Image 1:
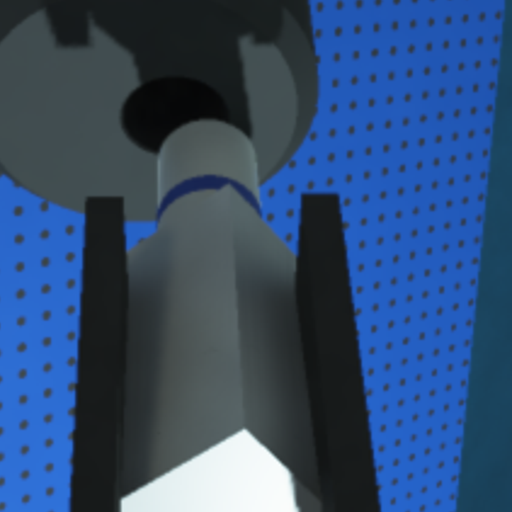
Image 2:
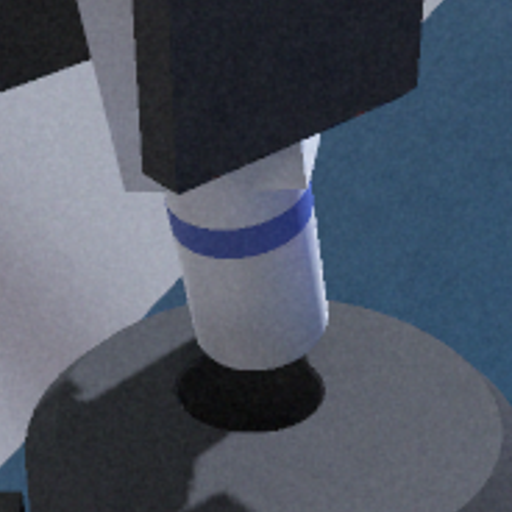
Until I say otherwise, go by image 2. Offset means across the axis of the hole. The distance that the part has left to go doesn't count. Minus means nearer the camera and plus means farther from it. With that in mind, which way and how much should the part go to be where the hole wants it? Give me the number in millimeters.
-5.4 mm
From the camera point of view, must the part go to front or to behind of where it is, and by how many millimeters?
To front, 5.4 mm
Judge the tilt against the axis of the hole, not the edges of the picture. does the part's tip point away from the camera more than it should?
yes
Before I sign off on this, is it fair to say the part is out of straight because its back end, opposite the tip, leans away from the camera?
No
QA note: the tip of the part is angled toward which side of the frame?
Right
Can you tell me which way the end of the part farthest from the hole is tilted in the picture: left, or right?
Left
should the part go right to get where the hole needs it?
no
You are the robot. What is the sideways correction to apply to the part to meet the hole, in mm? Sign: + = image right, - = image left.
-0.8 mm
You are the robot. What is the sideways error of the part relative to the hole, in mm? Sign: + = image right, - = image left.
+0.8 mm
